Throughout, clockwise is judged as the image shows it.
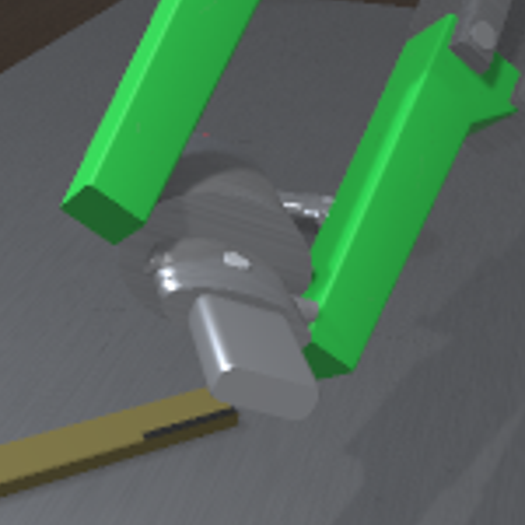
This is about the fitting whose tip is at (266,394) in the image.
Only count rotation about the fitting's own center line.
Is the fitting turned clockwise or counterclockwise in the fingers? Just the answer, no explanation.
counterclockwise

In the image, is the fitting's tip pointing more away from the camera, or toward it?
toward
